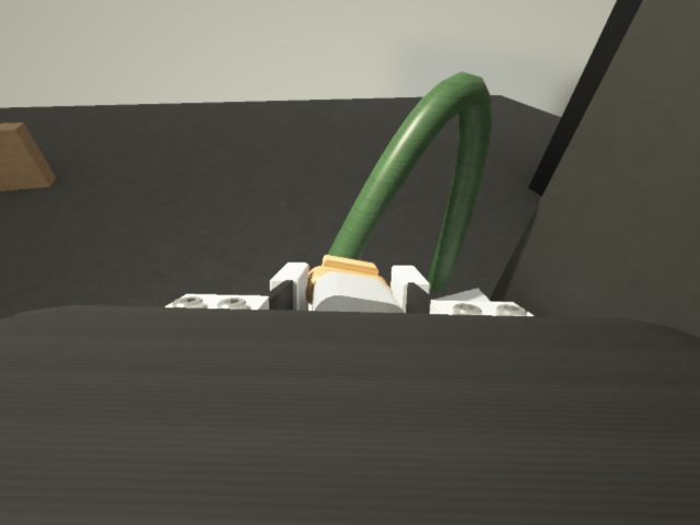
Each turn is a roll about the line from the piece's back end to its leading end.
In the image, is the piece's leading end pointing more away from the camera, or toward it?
Away
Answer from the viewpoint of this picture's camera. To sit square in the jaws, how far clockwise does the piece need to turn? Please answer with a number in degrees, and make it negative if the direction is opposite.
-10
